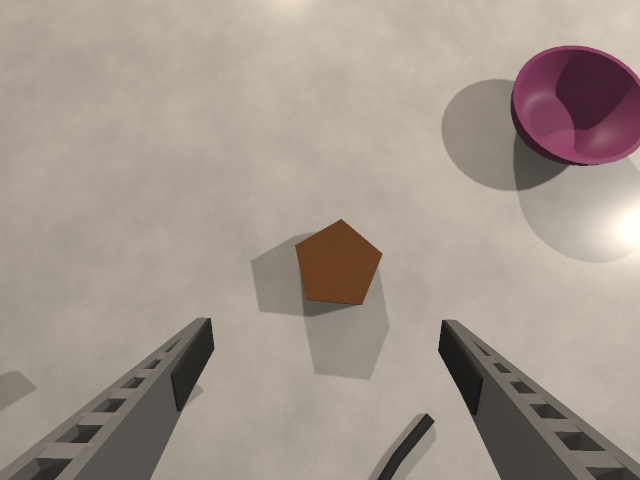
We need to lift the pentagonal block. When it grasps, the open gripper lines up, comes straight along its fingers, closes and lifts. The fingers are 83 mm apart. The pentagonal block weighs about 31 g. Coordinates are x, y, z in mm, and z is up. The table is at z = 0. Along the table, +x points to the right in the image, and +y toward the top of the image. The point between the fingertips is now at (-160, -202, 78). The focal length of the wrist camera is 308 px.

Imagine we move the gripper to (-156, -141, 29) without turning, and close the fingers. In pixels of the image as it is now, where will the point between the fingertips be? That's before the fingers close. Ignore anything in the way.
(332, 215)

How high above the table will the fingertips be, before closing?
29 mm

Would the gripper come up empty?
Yes.

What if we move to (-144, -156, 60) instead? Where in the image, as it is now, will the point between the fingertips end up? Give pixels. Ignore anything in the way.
(361, 225)

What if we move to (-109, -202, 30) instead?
(424, 326)

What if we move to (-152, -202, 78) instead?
(347, 334)

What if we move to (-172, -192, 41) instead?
(302, 306)

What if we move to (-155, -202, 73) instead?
(338, 333)

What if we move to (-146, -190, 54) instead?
(357, 303)

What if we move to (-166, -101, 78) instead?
(311, 93)

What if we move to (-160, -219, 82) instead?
(325, 386)
